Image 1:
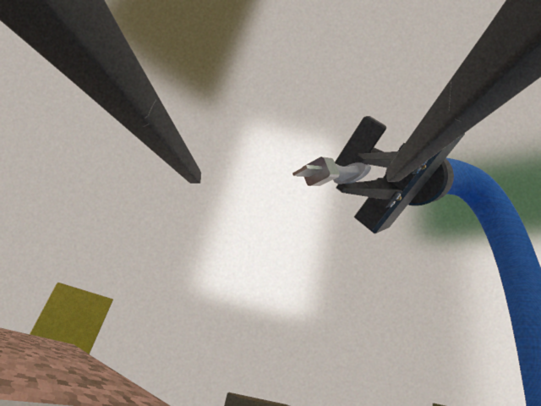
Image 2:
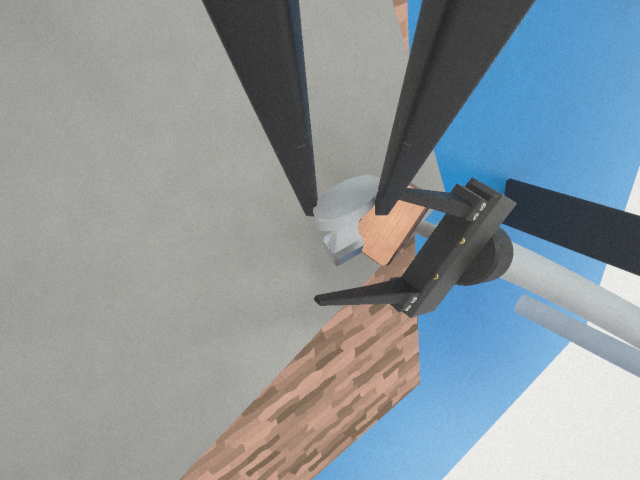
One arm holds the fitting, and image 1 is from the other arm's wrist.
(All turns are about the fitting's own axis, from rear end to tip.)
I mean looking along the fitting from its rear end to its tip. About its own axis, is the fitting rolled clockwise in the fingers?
No
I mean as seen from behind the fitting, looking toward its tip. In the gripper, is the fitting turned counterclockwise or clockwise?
Counterclockwise
